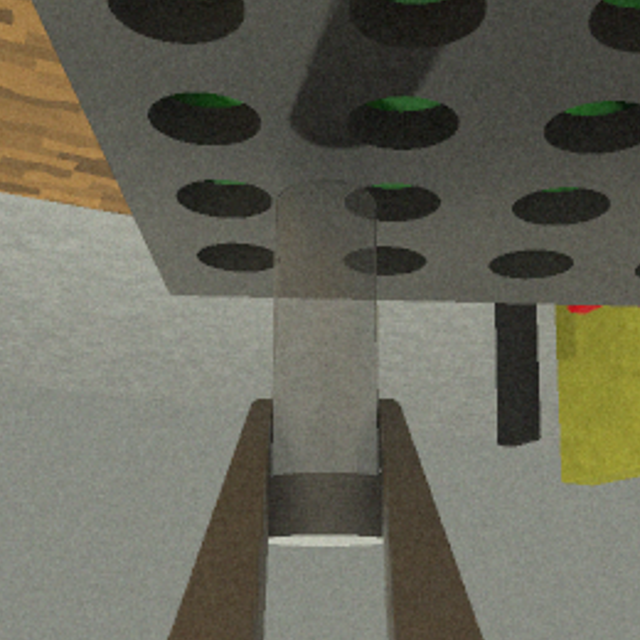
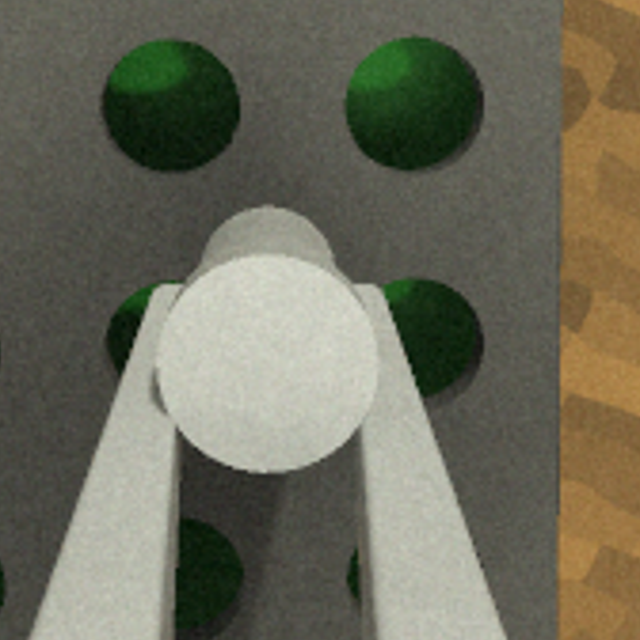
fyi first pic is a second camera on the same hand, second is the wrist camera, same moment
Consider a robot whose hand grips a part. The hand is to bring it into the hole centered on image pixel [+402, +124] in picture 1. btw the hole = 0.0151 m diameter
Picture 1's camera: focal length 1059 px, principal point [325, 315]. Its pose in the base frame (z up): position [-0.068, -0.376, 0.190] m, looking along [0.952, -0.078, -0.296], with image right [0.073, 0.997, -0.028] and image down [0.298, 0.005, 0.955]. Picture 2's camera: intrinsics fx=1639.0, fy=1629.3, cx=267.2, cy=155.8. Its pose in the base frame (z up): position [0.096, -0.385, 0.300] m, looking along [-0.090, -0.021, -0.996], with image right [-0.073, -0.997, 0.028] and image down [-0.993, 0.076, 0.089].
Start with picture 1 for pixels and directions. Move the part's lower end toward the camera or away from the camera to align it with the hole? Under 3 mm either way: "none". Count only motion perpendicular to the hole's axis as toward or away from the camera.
Toward
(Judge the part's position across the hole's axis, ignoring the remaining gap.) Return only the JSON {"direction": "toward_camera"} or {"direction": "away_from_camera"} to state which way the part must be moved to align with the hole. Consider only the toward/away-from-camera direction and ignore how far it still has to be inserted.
{"direction": "toward_camera"}
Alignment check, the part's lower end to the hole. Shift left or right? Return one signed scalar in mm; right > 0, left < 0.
10.3
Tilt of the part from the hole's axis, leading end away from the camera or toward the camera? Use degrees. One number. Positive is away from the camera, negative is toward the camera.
-0.6
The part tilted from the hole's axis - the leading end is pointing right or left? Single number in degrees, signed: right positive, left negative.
-1.6
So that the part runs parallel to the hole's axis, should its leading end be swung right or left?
Right
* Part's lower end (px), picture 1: [325, 197]
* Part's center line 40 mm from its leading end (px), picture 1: [325, 484]
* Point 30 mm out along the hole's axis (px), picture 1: [401, 341]
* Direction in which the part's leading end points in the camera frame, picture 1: [0.00, -0.96, 0.29]
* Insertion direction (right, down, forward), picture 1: [0.03, -0.95, 0.30]
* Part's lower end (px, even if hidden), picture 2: [267, 272]
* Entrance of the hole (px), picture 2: [173, 349]
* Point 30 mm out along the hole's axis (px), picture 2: [163, 416]
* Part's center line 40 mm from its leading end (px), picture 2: [267, 346]
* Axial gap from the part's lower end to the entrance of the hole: 6.6 mm
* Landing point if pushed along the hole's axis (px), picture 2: [265, 262]
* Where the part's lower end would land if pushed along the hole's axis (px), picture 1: [326, 154]
